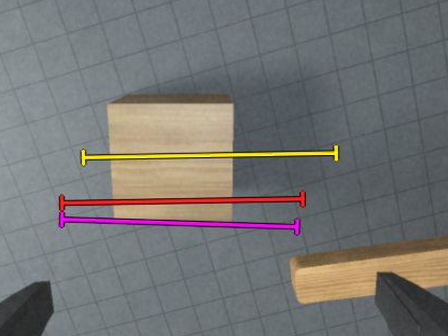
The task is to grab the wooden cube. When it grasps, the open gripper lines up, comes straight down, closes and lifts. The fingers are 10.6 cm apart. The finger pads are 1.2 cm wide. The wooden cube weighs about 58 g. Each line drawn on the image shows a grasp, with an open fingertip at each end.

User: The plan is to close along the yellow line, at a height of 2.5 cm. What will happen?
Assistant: It's held firmly, and lifts cleanly.
